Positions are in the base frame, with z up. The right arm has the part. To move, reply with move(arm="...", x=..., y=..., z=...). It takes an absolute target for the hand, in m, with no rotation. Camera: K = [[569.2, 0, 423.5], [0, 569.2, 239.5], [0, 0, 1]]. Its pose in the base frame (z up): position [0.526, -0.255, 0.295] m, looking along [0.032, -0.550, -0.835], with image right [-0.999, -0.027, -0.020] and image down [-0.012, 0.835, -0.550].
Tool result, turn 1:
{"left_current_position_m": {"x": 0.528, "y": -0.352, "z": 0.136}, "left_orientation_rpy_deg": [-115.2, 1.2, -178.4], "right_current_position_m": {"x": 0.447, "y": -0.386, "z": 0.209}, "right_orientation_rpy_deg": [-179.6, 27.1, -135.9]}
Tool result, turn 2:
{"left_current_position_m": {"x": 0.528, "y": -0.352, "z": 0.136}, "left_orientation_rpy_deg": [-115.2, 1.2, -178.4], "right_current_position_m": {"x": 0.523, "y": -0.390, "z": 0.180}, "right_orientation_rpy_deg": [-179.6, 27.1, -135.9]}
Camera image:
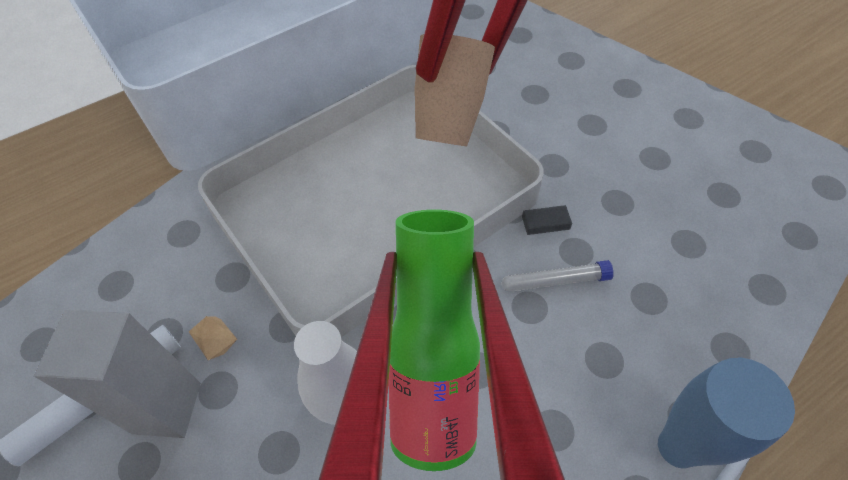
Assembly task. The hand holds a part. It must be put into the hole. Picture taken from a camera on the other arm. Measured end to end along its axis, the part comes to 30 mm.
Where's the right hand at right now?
{"x": 0.523, "y": -0.390, "z": 0.180}
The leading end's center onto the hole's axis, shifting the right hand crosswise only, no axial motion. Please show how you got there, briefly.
Now at {"x": 0.523, "y": -0.390, "z": 0.180}
Move by {"x": 0.002, "y": -0.002, "z": -0.001}
x: 0.523 + 0.002 = 0.525
y: -0.390 - 0.002 = -0.392
z: 0.180 - 0.001 = 0.179
Answer: move(arm="right", x=0.525, y=-0.392, z=0.179)
